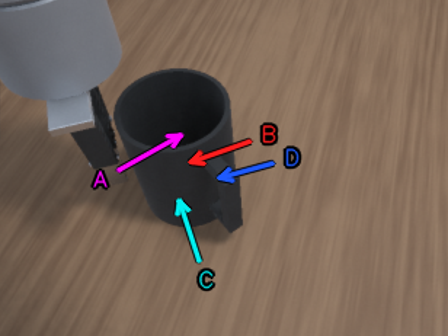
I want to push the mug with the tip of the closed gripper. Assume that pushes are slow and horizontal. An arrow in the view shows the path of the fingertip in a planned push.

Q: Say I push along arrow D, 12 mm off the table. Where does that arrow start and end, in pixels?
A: From (272, 163) to (219, 177)

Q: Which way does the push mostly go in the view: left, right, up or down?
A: left

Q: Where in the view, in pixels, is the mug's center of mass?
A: (188, 162)

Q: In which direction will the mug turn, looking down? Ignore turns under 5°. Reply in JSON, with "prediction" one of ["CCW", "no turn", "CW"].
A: {"prediction": "no turn"}
